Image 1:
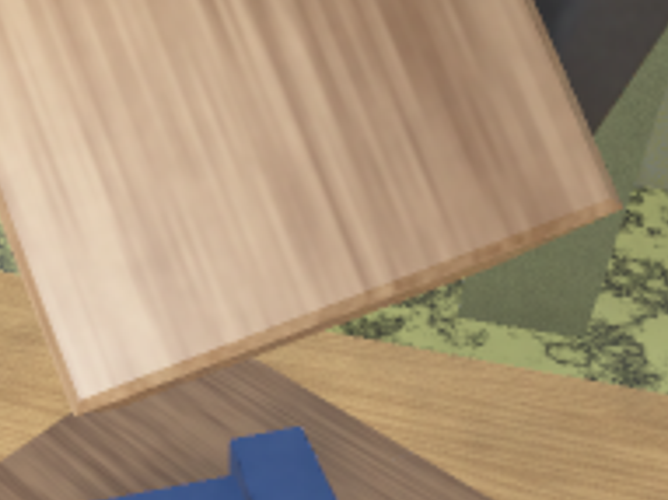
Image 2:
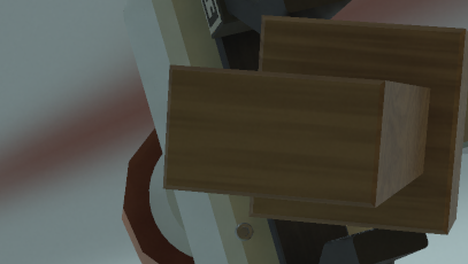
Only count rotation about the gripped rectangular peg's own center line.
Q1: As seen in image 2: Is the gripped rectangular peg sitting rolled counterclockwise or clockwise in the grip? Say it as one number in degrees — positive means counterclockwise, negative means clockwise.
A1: -21
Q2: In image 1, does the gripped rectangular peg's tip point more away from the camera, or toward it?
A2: away
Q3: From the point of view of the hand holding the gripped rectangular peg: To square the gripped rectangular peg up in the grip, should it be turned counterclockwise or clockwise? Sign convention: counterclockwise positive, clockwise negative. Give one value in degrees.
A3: -21
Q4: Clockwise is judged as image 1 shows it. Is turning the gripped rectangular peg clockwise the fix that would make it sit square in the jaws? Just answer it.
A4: yes
